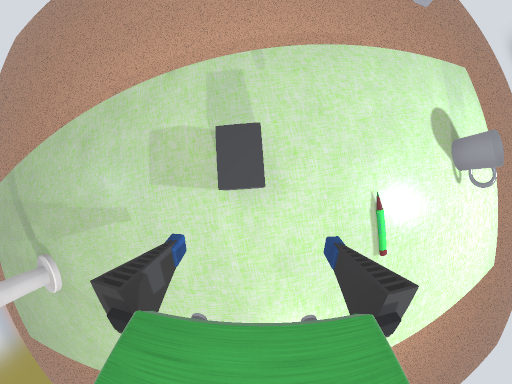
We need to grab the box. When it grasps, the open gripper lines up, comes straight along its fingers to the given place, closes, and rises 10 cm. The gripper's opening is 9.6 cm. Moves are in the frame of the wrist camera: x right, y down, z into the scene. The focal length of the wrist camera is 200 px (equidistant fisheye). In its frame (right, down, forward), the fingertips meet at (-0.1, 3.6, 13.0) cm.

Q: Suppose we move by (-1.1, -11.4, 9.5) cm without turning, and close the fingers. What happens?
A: It's held firmly, and lifts cleanly.

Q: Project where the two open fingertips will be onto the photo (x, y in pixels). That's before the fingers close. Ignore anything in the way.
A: (206, 126) and (287, 126)

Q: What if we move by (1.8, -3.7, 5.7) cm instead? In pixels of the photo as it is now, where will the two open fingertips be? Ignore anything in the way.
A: (223, 189) and (323, 191)

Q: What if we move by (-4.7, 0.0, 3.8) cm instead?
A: (153, 229) and (256, 235)

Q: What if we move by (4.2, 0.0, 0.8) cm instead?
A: (246, 242) and (369, 238)

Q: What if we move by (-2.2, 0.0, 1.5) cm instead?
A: (166, 236) and (289, 241)

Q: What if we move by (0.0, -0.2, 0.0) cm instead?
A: (185, 239) and (324, 242)

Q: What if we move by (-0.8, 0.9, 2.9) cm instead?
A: (188, 244) and (302, 246)

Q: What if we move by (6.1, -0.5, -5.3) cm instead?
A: (287, 266) and (442, 246)

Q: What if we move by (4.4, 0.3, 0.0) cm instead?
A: (249, 249) and (376, 244)
